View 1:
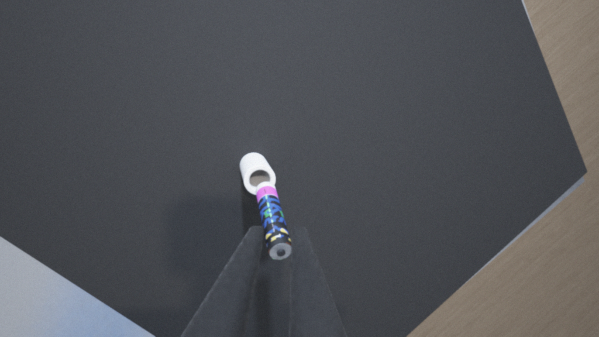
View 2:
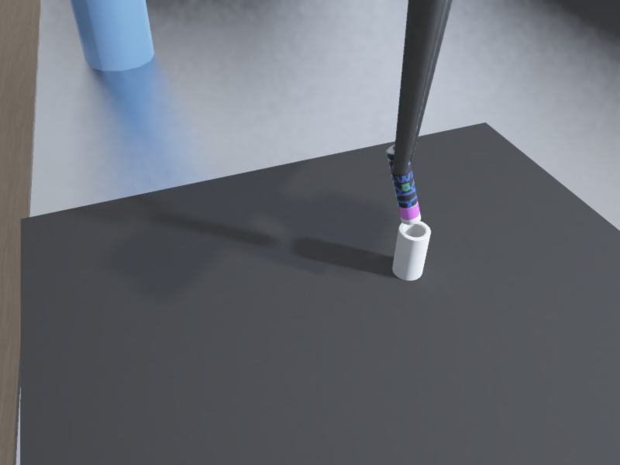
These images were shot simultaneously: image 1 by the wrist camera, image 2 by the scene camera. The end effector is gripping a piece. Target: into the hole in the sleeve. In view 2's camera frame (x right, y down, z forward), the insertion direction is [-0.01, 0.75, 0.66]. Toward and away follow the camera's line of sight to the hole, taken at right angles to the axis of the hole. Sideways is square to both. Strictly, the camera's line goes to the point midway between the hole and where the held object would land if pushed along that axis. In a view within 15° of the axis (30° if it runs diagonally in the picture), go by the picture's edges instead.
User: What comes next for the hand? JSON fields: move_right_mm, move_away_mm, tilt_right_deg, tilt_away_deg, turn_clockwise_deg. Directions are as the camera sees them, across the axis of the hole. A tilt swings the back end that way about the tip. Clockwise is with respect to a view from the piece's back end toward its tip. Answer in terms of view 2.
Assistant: {"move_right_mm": 2.9, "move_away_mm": 1.6, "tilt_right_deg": 17, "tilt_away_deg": -1, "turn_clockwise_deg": 0}
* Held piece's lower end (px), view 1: (265, 189)
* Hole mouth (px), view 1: (260, 180)
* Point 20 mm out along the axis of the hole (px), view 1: (265, 192)
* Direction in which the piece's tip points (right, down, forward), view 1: [-0.24, -0.54, 0.81]
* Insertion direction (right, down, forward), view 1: [-0.26, -0.26, 0.93]
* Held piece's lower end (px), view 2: (411, 219)
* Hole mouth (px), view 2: (414, 229)
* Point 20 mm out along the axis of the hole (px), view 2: (419, 200)
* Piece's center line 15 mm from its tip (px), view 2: (406, 196)
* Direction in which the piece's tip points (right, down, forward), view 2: [0.27, 0.79, 0.56]
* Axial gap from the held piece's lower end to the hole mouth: 0.78 cm
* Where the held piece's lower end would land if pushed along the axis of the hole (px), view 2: (409, 230)
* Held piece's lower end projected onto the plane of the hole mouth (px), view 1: (263, 185)
